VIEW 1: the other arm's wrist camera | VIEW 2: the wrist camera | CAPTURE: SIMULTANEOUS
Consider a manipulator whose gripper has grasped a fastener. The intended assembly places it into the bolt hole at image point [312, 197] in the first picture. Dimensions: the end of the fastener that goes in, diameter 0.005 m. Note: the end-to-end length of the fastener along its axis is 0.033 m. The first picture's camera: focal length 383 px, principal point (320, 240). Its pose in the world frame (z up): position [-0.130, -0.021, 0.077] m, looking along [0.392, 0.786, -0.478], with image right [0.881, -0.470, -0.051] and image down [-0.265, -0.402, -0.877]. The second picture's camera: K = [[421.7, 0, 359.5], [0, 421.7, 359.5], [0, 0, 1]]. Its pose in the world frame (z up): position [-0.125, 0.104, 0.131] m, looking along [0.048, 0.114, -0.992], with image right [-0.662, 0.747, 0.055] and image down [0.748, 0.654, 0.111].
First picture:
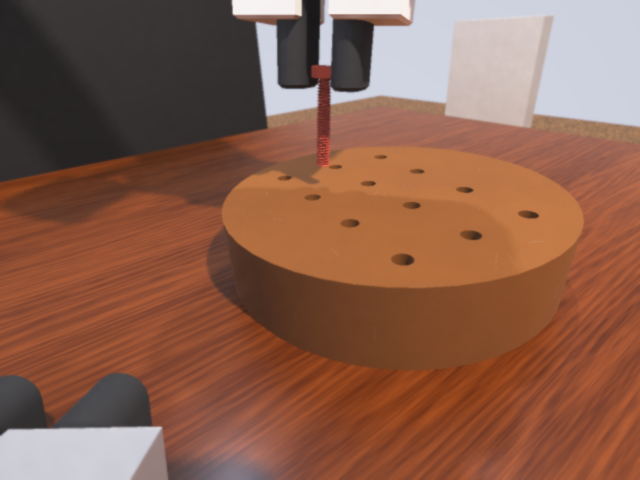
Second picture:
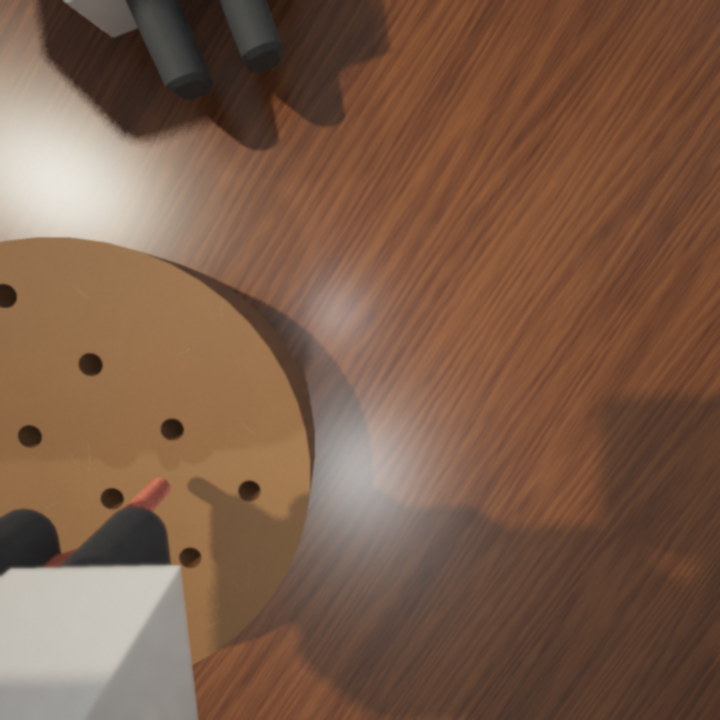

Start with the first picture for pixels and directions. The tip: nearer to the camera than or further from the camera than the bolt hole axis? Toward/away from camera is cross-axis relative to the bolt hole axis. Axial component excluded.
further
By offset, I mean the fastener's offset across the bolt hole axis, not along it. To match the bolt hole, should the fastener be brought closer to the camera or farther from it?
Closer
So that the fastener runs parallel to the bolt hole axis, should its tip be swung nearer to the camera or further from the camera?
further
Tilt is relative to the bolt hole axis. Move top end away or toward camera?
toward
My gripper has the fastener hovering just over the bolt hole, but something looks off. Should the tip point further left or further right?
Further right.
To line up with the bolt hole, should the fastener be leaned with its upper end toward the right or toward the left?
Its upper end should be leaned toward the left.
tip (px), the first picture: (322, 165)
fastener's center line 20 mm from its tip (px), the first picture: (323, 107)
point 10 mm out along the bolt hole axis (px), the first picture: (310, 170)
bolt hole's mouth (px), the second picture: (172, 429)
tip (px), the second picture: (160, 487)
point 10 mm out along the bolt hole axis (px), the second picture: (155, 441)
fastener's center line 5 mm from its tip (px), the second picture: (150, 497)
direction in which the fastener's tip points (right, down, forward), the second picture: [-0.01, -0.17, 0.98]
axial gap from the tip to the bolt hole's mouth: 0.81 cm
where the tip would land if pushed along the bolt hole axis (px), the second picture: (174, 473)
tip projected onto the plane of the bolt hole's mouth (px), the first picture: (324, 186)
